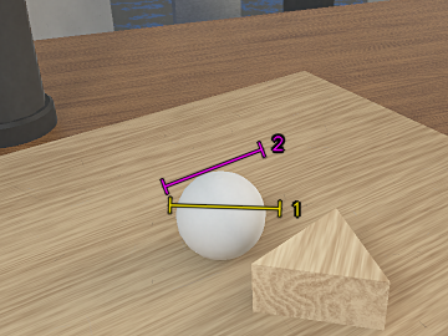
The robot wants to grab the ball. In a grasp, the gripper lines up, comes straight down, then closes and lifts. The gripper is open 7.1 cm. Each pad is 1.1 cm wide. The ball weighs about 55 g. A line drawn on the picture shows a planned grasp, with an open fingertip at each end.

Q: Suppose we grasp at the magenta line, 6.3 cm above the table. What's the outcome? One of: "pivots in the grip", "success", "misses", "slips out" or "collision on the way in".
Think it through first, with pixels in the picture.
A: Open fingertips: (164, 186) and (261, 149)
Way in: clear.
Between the pads: nothing. They close 0.7 cm short of it.
Answer: misses
